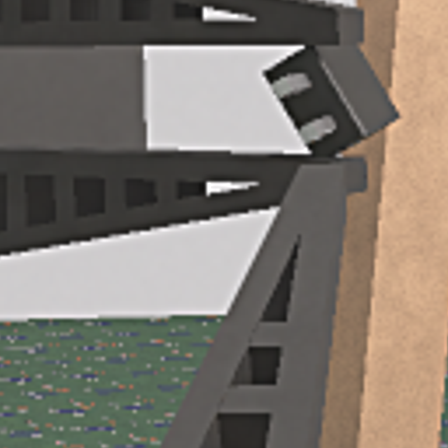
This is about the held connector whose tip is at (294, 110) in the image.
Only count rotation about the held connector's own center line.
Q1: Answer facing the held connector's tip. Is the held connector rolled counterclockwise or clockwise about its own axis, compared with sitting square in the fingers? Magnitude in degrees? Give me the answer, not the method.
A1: Counterclockwise, 30 degrees
